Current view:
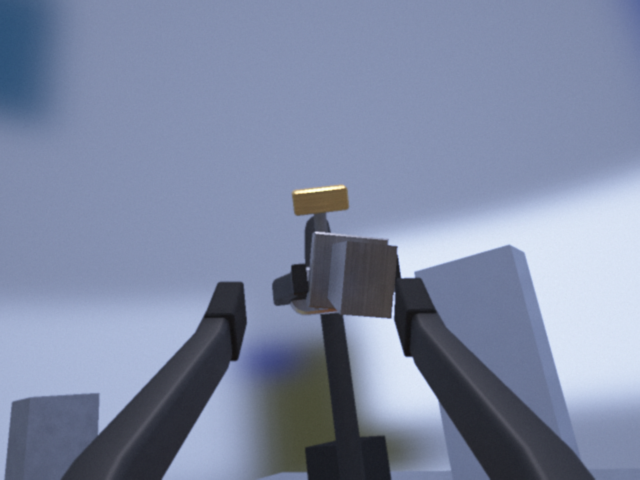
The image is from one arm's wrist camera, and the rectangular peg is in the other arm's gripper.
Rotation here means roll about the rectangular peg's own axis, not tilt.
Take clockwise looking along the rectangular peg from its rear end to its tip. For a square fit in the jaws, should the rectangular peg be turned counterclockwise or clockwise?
clockwise
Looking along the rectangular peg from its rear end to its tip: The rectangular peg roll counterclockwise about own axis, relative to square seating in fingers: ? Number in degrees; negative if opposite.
11
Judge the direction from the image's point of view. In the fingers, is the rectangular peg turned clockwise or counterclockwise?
clockwise
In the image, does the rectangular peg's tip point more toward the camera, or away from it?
toward
